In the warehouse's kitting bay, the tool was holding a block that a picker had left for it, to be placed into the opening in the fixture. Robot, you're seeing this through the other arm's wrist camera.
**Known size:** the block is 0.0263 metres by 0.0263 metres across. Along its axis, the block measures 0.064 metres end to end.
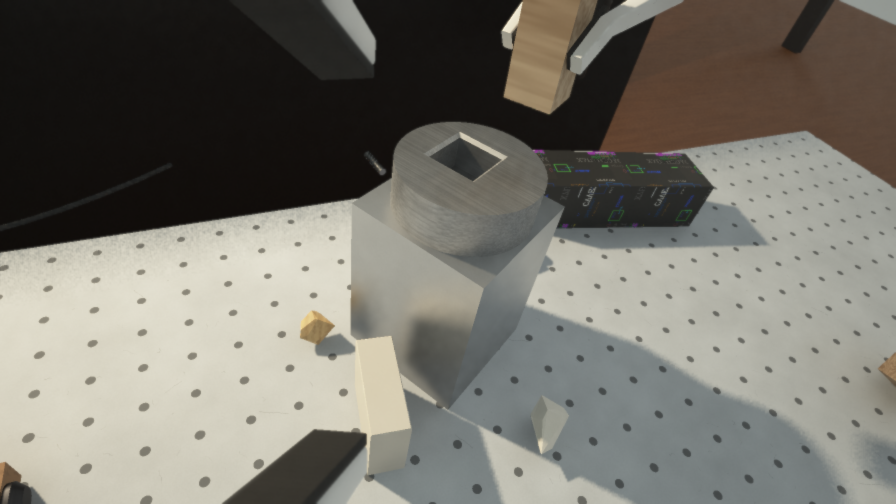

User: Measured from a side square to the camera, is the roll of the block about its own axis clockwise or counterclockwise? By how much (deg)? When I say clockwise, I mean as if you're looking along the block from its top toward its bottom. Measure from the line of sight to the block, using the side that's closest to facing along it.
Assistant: clockwise, 18.8 deg
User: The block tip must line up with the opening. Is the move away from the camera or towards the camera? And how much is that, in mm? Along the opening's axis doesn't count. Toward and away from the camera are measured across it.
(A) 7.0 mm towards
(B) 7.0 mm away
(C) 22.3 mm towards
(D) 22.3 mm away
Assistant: C
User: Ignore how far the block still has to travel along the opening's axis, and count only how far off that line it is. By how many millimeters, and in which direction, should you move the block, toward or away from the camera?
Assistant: 22.3 mm toward the camera
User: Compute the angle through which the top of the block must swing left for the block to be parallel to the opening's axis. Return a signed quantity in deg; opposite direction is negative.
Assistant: -2.2
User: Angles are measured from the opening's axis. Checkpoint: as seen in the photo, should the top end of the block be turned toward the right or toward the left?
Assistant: right
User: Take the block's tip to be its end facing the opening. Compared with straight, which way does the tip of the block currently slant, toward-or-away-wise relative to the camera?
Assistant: Toward the camera
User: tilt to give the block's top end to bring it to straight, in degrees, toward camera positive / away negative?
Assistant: +2.1°
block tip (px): (536, 97)
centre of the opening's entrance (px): (466, 155)
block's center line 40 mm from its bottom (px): (556, 18)
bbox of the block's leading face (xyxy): [504, 83, 567, 114]
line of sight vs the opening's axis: 56.8 deg
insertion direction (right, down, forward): [-0.14, 0.70, 0.70]
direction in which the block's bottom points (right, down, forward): [-0.11, 0.73, 0.67]
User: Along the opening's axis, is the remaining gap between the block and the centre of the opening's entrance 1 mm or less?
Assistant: no
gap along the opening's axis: 29.9 mm
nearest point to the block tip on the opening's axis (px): (476, 105)
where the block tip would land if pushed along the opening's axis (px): (522, 146)
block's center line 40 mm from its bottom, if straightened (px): (559, 20)
